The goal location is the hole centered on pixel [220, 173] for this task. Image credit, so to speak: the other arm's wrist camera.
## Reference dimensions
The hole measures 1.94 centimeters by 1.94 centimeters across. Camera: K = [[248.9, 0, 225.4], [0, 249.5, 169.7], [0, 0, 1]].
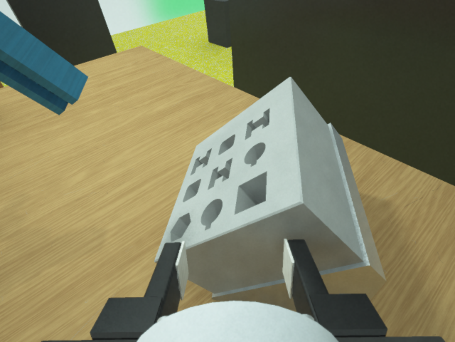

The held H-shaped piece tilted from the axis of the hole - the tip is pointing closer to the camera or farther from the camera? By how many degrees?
19° farther
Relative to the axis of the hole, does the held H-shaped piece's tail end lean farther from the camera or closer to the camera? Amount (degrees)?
19° closer
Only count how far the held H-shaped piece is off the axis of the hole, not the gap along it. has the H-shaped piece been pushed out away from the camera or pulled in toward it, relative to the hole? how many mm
pushed out away from the camera, 18 mm
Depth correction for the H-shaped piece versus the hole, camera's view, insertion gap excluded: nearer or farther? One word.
nearer
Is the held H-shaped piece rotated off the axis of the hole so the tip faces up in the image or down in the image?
Up
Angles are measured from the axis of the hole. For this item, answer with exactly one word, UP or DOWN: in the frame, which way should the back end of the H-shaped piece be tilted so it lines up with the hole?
UP
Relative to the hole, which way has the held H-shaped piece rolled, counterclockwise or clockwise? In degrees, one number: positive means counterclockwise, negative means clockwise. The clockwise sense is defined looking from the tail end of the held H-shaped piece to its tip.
-1
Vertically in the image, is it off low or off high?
Low
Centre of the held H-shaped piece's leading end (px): (73, 95)
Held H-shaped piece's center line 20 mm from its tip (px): (34, 70)
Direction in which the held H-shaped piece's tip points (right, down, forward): [0.56, 0.44, 0.70]
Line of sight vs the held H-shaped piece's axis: 79°
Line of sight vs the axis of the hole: 65°
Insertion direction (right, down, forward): [0.69, 0.59, 0.43]
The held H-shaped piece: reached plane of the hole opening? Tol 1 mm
No
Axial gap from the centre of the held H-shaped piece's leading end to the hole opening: 93 mm
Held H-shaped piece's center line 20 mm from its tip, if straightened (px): (37, 68)
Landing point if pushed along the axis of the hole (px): (195, 187)
